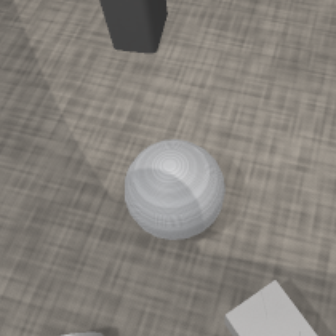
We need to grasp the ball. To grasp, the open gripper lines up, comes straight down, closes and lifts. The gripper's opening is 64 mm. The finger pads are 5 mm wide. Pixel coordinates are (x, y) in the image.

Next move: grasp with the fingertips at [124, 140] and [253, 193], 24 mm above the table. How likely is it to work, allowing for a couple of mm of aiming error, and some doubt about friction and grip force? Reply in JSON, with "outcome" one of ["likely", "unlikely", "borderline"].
{"outcome": "borderline"}
